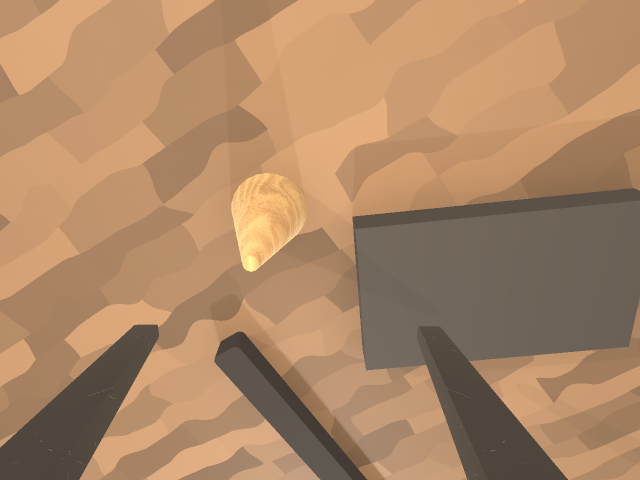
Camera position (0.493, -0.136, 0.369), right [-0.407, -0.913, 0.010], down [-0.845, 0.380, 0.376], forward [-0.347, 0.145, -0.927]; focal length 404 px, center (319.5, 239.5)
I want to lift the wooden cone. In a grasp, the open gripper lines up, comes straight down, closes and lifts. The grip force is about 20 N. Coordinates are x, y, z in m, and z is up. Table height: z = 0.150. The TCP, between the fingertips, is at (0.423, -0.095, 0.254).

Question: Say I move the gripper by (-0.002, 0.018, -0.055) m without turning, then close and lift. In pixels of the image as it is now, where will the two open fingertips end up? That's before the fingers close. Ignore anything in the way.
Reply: (168, 279) and (354, 280)

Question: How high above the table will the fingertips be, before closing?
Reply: 0.049 m

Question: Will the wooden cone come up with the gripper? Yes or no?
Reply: No

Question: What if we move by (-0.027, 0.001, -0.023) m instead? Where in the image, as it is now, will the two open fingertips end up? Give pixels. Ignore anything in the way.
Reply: (212, 348) and (423, 349)

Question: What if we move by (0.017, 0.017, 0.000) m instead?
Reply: (85, 308) and (351, 309)

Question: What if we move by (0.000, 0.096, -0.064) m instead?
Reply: (45, 322) and (215, 323)

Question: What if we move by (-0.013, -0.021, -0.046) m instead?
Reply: (251, 277) and (447, 278)

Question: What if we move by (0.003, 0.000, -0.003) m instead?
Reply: (157, 317) and (412, 318)

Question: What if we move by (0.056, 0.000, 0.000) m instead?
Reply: (53, 181) and (355, 185)

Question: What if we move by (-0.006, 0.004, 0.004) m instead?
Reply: (153, 352) and (414, 354)
